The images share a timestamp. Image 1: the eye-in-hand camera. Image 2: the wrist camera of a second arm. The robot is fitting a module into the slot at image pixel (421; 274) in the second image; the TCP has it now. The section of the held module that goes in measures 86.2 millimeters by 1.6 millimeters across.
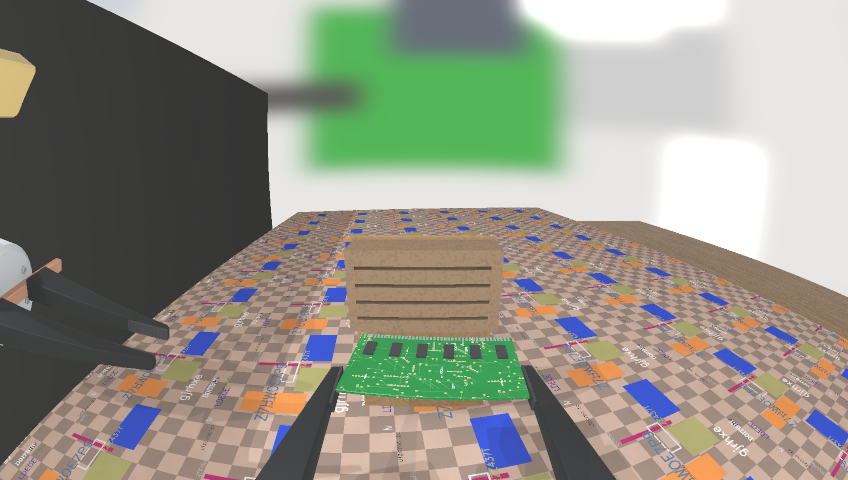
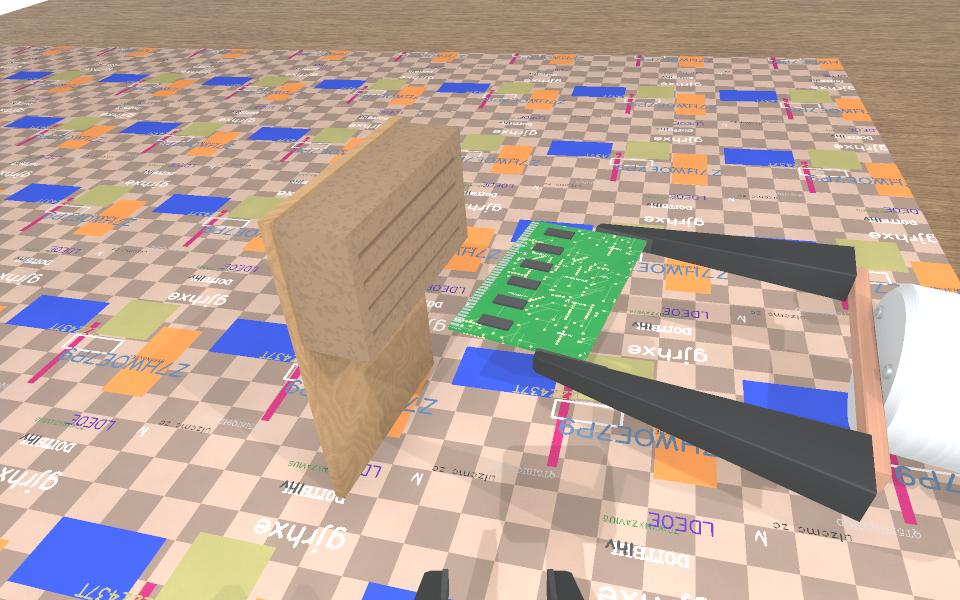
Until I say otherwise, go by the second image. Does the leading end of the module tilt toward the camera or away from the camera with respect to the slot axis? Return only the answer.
away
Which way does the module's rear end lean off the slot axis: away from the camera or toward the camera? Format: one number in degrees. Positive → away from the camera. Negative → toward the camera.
-3.3
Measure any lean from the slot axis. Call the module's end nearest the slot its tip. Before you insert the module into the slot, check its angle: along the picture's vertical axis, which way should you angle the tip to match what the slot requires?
Down
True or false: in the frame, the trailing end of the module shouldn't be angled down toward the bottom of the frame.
True
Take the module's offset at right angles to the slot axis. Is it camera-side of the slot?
No.
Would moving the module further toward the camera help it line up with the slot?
Yes
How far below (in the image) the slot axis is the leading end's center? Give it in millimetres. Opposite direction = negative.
-7.5
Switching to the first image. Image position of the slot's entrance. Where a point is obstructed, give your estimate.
[422, 319]
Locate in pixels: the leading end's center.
[436, 337]
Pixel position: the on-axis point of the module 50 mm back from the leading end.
[431, 392]
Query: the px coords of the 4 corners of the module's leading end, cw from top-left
[365, 333], [507, 337], [507, 339], [365, 335]
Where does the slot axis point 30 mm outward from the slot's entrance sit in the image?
[422, 342]
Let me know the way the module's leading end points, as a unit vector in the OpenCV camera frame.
[0.07, -0.23, 0.97]
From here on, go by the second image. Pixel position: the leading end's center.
[494, 269]
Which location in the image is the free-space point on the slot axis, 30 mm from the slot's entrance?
[486, 285]
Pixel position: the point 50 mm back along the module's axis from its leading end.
[609, 293]
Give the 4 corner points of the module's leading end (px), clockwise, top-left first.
[530, 222], [530, 225], [450, 326], [449, 323]
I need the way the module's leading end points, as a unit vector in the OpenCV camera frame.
[-0.90, -0.21, 0.38]
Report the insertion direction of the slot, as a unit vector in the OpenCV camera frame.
[-0.93, -0.17, 0.33]
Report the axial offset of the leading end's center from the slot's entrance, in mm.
31.0 mm
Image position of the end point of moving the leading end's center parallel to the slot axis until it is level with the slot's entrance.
[428, 258]
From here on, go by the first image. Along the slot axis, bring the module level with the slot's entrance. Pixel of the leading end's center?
[434, 314]
